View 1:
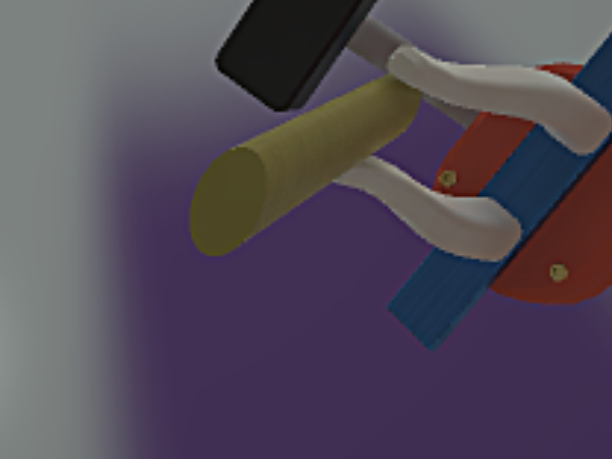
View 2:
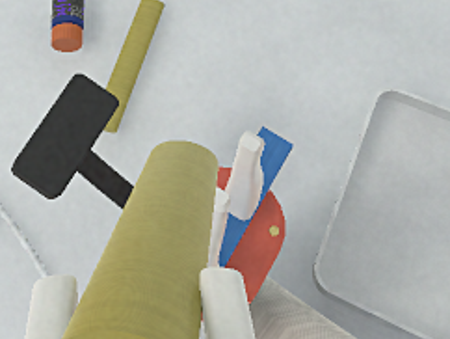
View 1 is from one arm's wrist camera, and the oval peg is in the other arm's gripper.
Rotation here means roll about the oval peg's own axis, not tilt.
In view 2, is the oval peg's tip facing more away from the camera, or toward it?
Away
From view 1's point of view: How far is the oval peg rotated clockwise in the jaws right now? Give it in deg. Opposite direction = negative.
-9
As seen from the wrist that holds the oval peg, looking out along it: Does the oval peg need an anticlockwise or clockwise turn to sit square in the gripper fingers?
Anticlockwise
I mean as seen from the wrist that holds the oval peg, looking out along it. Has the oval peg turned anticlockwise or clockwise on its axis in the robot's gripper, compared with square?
Clockwise
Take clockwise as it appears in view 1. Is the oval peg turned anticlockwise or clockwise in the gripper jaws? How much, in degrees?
9° anticlockwise
